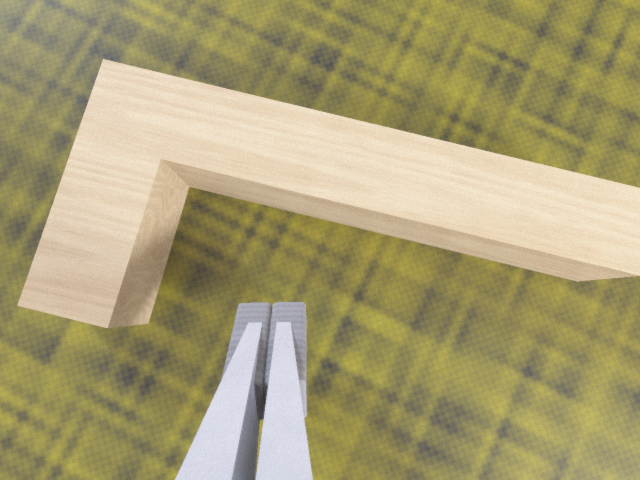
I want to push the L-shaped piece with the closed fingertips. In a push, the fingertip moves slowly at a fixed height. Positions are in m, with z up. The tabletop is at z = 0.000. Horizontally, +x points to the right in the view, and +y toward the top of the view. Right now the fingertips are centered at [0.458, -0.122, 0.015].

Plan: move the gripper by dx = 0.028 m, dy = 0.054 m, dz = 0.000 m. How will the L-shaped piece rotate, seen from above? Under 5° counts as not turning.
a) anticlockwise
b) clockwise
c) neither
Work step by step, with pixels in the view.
The push goes from [273, 319] to [376, 126].
In the view, it goes mostly up.
The center of mass is at [305, 192].
The push's line passes right of the center of mass.
Pushing up, right of the center of mass, turns it counterclockwise.
Answer: a

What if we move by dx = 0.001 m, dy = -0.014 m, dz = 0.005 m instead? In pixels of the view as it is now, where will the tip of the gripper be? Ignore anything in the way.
[275, 375]

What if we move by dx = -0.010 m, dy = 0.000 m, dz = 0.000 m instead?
[233, 319]

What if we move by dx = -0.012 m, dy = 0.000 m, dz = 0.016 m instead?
[216, 321]

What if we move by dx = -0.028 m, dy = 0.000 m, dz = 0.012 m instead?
[149, 320]
